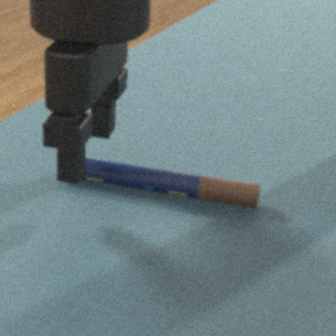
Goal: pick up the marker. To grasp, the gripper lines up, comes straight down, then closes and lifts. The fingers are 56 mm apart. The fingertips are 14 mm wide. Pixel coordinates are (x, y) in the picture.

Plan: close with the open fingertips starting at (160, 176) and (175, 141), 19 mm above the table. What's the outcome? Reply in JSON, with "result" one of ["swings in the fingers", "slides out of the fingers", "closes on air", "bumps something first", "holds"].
{"result": "closes on air"}
